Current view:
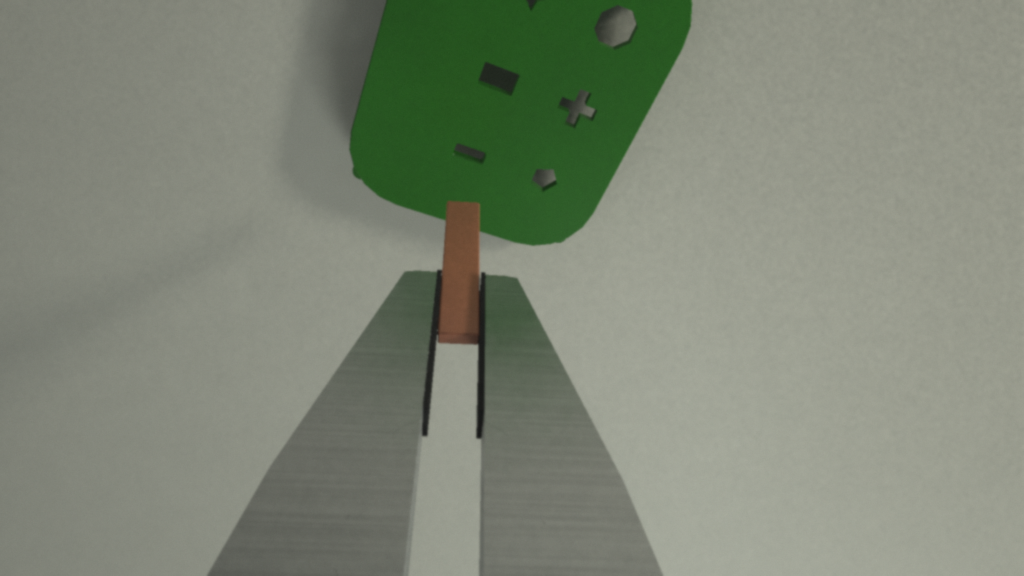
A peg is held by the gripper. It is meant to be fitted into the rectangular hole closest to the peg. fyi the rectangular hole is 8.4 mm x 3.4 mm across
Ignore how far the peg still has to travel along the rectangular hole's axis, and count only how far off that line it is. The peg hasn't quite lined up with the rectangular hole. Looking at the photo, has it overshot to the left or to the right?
It has overshot to the left.

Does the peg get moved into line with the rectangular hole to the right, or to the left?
right

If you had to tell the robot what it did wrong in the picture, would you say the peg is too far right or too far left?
I'd say it's too far left.

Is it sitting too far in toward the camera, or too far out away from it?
Too far out away from it

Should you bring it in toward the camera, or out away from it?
In toward the camera

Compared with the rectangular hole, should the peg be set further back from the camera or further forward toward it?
Further forward

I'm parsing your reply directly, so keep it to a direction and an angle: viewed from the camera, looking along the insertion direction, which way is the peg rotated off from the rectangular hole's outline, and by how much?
counterclockwise 16°
